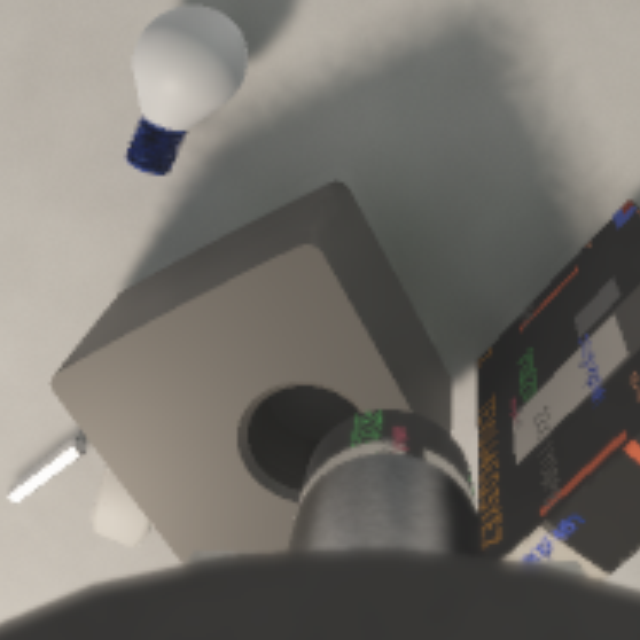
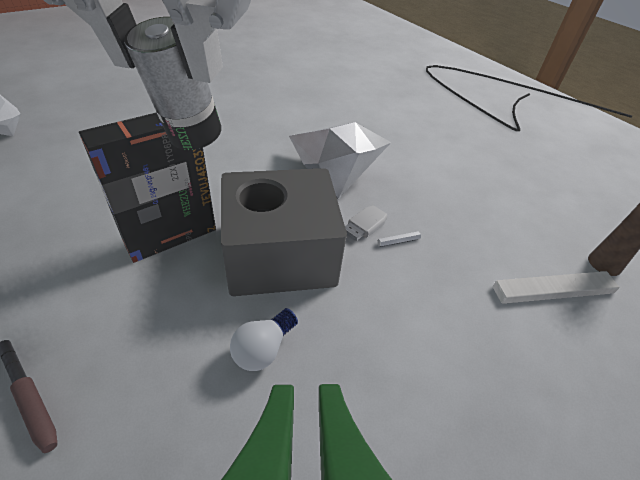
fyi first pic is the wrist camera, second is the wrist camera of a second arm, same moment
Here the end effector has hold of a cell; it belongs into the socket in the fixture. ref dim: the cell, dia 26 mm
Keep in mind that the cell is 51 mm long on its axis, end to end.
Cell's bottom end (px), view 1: (388,487)
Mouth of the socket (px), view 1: (307,445)
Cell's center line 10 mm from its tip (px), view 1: (387,514)
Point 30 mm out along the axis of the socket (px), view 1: (285,526)
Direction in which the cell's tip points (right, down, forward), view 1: [-0.02, -0.43, 0.90]
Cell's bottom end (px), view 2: (195,132)
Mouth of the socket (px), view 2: (261,194)
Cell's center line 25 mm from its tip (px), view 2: (178,88)
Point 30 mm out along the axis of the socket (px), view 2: (260,154)
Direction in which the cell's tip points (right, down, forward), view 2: [0.05, 0.57, 0.82]
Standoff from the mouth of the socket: 53.7 mm
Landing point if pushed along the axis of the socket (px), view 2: (209,212)
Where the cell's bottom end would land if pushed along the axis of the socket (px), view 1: (407,339)
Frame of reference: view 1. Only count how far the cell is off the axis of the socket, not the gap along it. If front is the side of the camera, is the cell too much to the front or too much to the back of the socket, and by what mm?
Too much to the front, 30.3 mm.
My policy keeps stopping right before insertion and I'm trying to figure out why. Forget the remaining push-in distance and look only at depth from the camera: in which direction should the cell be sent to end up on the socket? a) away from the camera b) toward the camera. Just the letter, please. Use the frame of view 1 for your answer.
a
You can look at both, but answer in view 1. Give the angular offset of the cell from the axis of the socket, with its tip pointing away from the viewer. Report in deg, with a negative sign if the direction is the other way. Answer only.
+12
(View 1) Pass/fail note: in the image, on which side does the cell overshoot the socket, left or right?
Right
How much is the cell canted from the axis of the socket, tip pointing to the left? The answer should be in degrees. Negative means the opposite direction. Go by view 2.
-8
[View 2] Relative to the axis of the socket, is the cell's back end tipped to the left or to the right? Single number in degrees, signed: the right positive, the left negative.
-8
